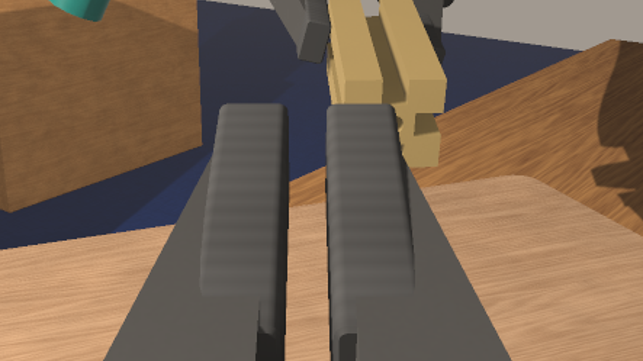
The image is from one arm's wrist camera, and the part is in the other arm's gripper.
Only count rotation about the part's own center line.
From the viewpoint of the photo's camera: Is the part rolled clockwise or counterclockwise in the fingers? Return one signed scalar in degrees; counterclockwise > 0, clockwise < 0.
13

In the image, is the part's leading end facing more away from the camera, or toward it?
toward
